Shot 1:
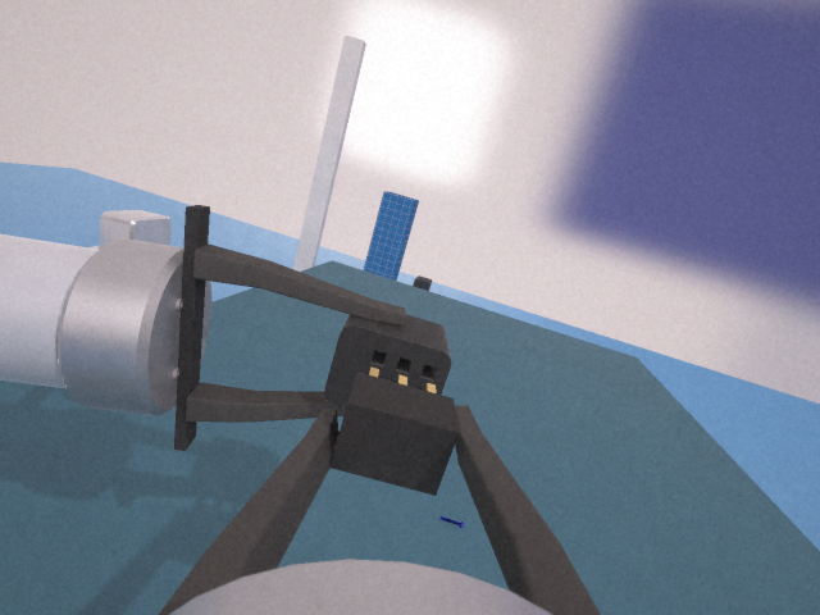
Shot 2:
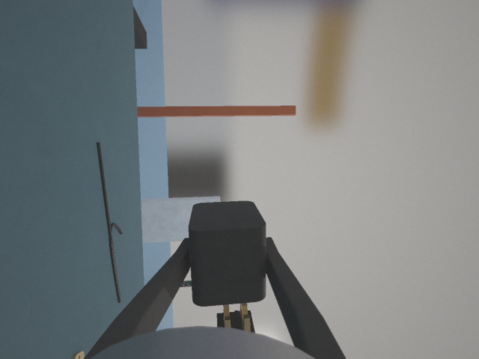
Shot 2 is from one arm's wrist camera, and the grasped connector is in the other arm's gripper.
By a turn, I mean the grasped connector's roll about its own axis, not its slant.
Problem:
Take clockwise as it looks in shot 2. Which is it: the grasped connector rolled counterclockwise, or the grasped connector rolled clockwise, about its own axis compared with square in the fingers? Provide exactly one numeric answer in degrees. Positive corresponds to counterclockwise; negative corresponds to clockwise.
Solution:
+18
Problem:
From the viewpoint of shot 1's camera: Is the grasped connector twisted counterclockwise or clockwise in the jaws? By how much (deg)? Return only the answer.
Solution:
Clockwise, 18 degrees
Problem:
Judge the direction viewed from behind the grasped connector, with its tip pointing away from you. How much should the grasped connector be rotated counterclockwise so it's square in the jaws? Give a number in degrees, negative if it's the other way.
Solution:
+18
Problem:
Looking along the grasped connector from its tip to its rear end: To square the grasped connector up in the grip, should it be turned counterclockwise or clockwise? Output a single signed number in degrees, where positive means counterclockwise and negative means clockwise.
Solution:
-18
